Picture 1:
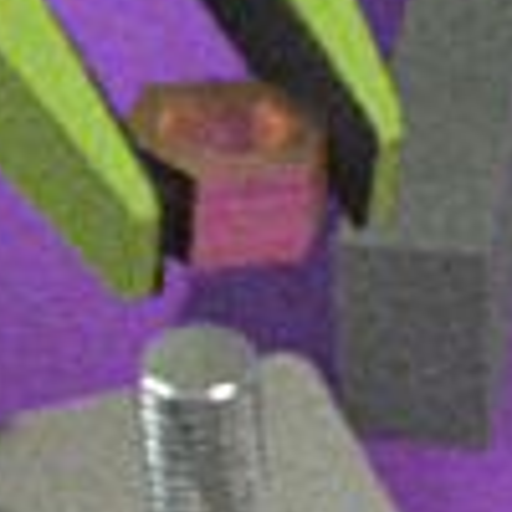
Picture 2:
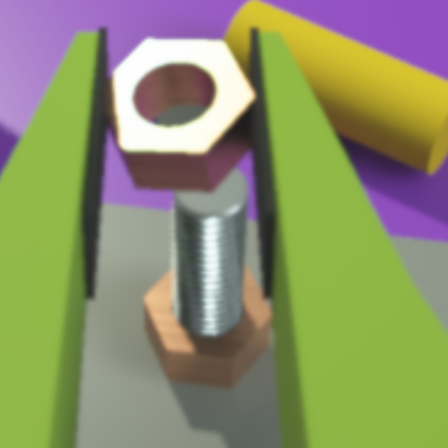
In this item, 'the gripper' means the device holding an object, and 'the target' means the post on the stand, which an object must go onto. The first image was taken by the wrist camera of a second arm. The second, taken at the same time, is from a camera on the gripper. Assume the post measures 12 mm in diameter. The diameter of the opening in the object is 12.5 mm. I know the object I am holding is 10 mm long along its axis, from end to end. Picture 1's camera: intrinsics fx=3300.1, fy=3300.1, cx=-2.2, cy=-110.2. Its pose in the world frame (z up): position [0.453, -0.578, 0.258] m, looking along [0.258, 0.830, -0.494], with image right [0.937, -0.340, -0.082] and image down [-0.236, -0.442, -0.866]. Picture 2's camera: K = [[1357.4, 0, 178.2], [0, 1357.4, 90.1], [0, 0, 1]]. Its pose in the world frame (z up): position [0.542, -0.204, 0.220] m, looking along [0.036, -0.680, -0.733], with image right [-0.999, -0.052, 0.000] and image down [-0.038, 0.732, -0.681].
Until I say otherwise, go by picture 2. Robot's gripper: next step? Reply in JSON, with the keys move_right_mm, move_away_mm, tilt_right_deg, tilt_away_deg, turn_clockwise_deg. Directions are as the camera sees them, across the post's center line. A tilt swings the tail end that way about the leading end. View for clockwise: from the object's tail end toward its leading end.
{"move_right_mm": 4.1, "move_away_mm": 2.5, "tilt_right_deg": 8, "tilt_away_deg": 3, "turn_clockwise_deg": 0}
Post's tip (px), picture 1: (198,359)
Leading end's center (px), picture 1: (218,216)
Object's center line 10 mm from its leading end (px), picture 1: (223,125)
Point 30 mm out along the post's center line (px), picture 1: (181,104)
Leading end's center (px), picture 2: (184,138)
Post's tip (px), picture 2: (211,186)
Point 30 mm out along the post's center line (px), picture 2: (214,49)
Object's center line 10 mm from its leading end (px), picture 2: (174,94)
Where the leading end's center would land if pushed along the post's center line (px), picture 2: (184,198)
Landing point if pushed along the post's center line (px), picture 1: (225,333)
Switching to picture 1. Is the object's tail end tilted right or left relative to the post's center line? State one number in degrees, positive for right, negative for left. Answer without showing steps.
6
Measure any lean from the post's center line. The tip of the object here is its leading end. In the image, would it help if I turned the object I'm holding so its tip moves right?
Yes
